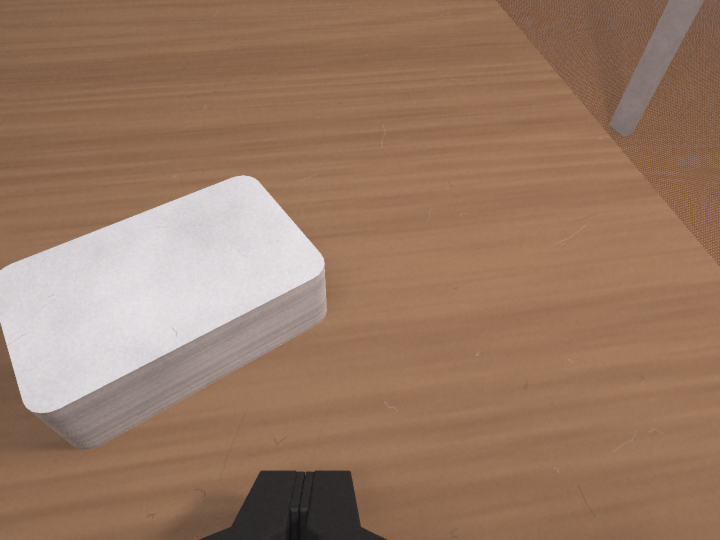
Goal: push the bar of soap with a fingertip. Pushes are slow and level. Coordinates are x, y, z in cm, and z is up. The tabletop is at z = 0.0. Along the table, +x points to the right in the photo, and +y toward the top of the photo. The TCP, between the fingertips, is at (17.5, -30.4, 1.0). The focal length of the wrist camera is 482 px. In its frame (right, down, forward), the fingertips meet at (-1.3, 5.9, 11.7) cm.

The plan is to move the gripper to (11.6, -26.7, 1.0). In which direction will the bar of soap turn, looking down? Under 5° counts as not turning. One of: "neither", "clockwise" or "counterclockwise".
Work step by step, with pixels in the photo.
The push goes from (305, 511) to (109, 371).
In the photo, it goes mostly left.
The center of mass is at (174, 295). Projected to the push's height, it's at (176, 300).
The push's line passes below the center of mass.
Pushing left, below the center of mass, turns it clockwise.
Answer: clockwise
